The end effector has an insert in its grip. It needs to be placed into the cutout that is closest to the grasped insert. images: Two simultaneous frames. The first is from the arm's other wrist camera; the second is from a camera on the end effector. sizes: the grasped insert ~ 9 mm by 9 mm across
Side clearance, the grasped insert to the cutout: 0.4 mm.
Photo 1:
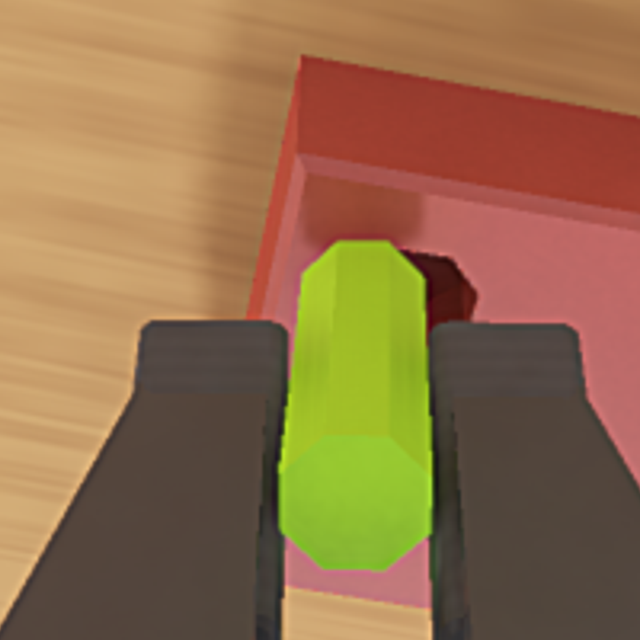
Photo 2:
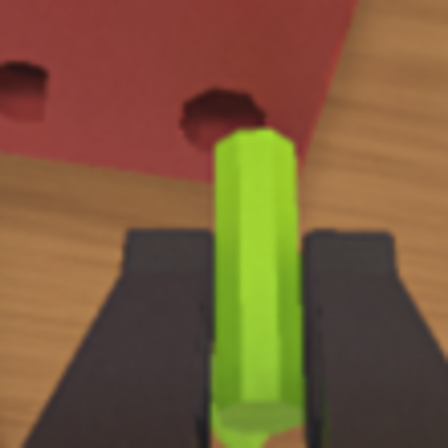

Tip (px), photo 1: [362, 298]
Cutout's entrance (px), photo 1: [411, 307]
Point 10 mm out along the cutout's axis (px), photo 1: [414, 382]
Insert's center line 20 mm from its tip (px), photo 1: [358, 410]
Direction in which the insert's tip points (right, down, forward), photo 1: [0.06, -0.46, 0.89]
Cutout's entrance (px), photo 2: [222, 123]
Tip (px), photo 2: [254, 154]
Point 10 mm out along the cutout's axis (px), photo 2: [220, 183]
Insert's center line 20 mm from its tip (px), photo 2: [257, 305]
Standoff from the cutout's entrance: 2.6 mm
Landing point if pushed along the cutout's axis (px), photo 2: [254, 139]
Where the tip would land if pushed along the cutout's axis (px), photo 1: [362, 279]

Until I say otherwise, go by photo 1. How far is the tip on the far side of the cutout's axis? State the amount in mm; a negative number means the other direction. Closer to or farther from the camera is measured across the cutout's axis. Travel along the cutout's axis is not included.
-2.7

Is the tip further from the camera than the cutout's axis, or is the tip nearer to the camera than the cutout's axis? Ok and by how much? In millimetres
2.7 mm nearer

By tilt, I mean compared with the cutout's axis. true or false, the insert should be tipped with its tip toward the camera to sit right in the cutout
true

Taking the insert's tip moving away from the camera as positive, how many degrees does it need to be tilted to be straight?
-11°
